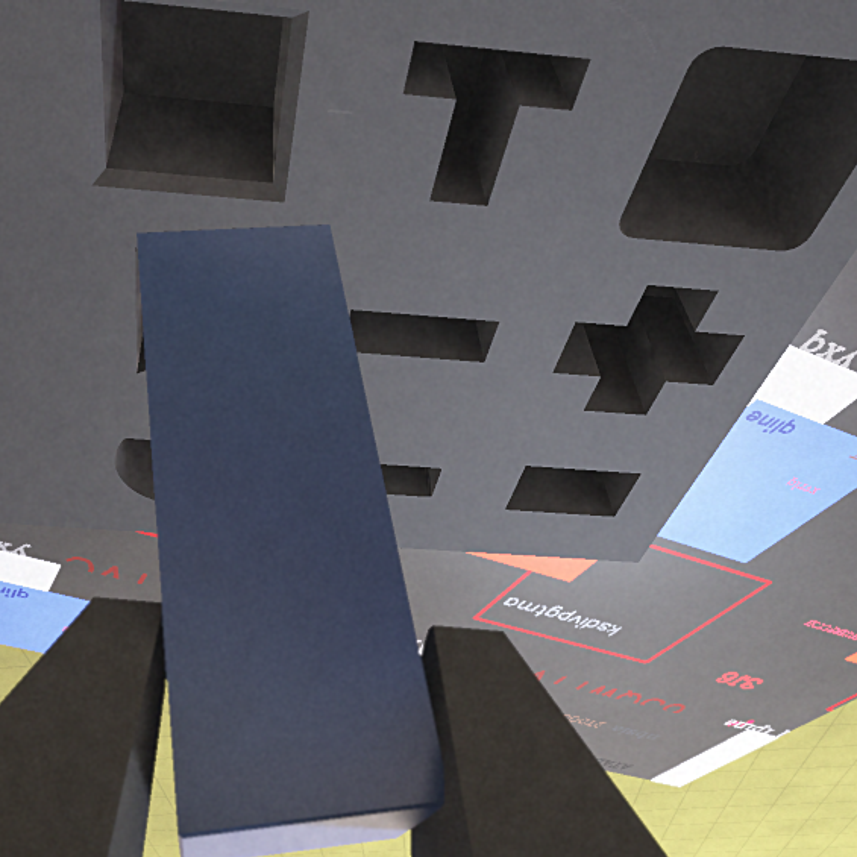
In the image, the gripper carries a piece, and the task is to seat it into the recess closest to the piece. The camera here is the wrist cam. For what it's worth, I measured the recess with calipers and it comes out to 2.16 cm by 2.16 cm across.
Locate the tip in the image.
(230, 288)

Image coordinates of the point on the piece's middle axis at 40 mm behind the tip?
(284, 698)

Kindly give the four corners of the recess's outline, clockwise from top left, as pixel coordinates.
(97, 4), (292, 24), (273, 190), (104, 175)

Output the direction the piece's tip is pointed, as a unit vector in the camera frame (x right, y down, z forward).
[-0.13, -0.86, 0.50]

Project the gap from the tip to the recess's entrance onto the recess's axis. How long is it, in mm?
31.6 mm

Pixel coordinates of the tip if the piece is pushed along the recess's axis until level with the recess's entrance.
(239, 123)

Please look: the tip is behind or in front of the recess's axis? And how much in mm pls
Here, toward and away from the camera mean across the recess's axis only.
behind, 1.7 mm

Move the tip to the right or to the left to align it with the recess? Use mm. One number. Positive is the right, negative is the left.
-5.9

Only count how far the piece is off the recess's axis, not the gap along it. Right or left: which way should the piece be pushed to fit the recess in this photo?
It should be pushed to the left.

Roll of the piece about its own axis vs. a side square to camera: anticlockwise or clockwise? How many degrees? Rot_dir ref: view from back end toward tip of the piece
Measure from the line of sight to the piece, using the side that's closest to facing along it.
clockwise, 7 degrees

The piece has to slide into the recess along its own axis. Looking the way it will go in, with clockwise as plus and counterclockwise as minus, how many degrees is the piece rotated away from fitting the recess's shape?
-2°

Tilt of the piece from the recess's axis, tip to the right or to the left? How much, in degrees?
left, 9 degrees

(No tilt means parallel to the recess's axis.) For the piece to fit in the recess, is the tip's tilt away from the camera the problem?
No

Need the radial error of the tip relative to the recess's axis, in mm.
6.1 mm
